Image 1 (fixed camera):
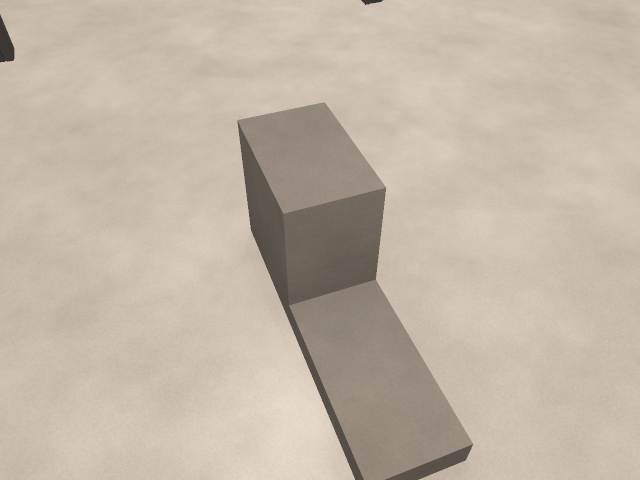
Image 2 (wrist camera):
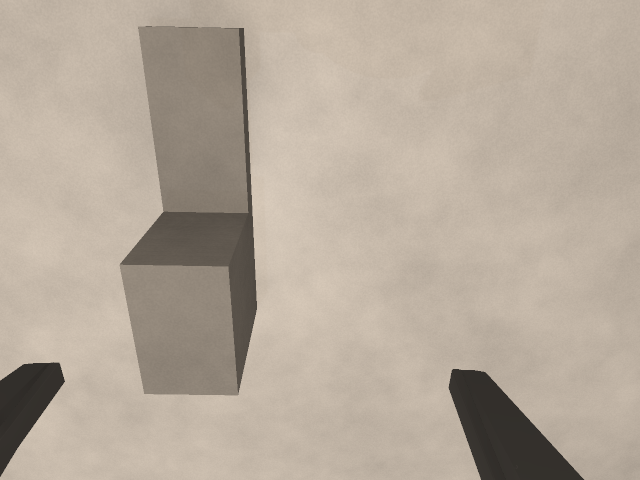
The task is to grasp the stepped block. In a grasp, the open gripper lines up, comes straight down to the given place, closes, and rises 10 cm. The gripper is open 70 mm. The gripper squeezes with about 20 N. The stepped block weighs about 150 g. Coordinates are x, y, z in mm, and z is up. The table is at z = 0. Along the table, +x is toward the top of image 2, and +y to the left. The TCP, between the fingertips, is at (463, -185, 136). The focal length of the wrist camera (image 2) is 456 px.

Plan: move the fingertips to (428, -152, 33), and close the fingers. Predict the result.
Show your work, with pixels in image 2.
Open fingertips: (129, 265) and (297, 268)
Their height above the table: 33 mm
Way in: clear.
The fingers overlap it by 29 mm from their tips.
Width at the pads: 37 mm
Once gripped, the pads press on it head-on.
Weight: about 150 g
Center of mass: (202, 258), 0 mm horizontally from the middle of where it's gripped
The pads can hold that.
Answer: It's held firmly, and lifts cleanly.

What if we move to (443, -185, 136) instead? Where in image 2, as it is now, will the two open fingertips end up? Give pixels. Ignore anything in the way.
(87, 449) and (437, 454)
